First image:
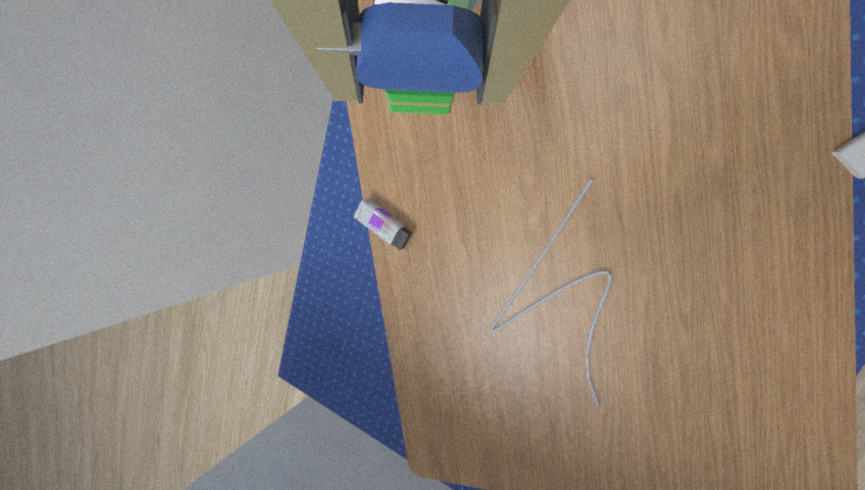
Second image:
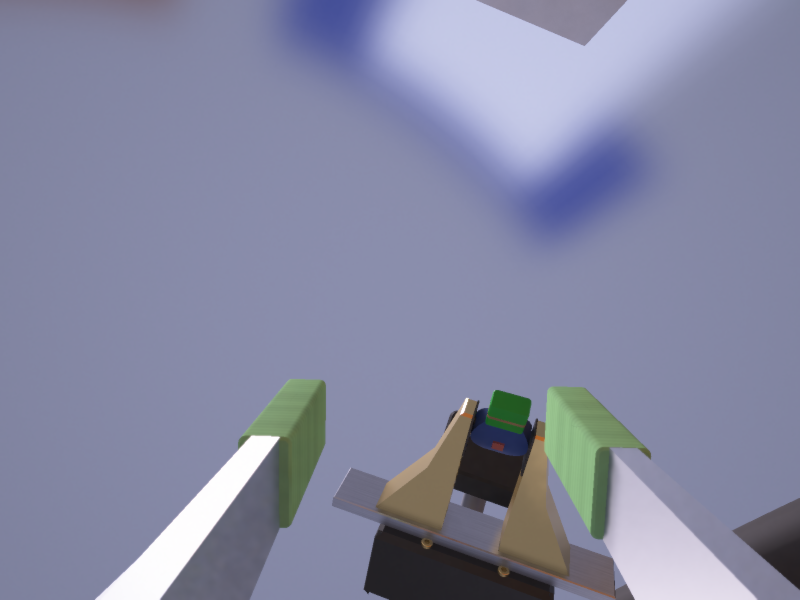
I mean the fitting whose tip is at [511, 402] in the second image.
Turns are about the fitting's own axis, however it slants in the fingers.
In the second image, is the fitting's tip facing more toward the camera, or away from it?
Toward
